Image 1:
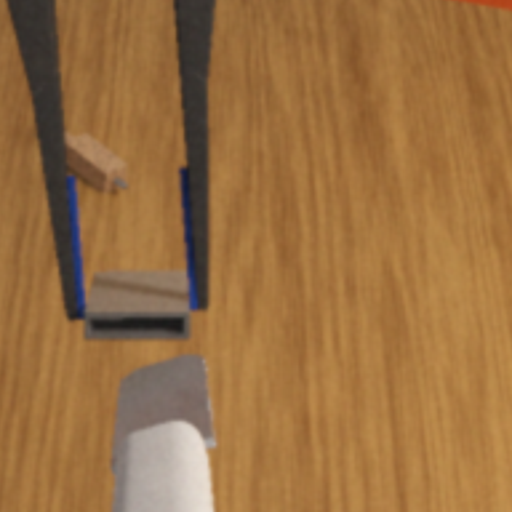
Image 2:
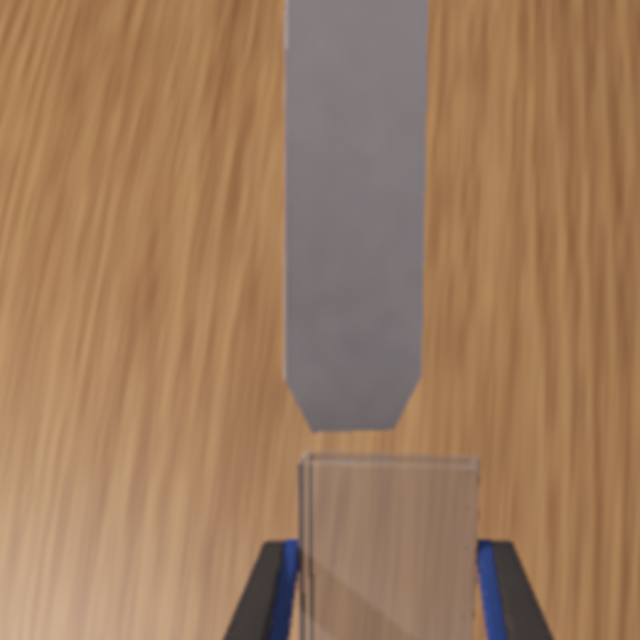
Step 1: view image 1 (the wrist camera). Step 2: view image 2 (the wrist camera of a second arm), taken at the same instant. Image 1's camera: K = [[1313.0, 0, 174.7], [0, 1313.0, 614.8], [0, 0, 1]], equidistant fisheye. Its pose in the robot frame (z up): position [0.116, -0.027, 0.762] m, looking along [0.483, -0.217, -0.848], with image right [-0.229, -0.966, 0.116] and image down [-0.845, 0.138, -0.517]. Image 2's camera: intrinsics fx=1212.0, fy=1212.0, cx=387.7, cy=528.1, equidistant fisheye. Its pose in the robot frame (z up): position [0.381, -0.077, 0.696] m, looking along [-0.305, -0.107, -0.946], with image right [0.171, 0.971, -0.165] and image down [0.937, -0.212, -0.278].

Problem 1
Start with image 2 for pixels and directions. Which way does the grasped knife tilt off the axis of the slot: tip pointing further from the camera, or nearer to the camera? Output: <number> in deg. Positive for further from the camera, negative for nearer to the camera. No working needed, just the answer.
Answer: 0
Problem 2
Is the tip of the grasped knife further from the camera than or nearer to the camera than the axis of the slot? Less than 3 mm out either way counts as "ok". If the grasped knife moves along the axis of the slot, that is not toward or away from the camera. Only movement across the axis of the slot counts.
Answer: Further
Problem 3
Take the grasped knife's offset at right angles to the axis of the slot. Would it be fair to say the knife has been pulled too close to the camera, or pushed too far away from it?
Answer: pushed
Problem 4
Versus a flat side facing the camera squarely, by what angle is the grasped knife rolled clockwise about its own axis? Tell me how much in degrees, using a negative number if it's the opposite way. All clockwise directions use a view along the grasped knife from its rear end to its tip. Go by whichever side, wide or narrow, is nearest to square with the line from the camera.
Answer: -11
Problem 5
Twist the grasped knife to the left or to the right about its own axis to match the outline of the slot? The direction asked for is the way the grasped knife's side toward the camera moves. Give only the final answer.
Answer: Left
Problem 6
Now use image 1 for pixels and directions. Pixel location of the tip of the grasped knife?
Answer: (162, 362)
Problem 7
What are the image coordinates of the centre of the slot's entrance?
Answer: (136, 326)
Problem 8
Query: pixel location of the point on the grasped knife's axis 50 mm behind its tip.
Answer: (162, 427)
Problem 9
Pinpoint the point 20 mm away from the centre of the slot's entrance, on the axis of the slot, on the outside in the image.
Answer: (135, 346)
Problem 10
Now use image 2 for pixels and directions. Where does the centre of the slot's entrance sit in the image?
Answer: (389, 458)
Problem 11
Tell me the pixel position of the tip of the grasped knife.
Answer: (352, 430)
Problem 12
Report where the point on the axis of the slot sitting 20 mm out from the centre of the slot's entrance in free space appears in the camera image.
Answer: (391, 315)
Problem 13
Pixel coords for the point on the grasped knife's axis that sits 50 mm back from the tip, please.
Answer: (355, 83)
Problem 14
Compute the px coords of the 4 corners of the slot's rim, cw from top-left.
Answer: (312, 453), (469, 457), (469, 464), (308, 459)
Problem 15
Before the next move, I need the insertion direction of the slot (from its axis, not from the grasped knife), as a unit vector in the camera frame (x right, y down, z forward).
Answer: [-0.01, 0.96, 0.29]
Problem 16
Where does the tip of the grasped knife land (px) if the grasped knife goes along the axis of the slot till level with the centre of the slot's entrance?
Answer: (352, 443)
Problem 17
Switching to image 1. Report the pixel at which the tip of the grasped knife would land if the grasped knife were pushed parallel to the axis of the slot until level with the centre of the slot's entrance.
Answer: (162, 360)
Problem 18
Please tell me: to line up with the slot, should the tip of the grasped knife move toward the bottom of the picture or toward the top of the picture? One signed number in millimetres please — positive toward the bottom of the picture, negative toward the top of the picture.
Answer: -8
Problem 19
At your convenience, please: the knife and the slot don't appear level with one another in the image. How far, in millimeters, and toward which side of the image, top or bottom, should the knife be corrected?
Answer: Toward the top, 8 mm
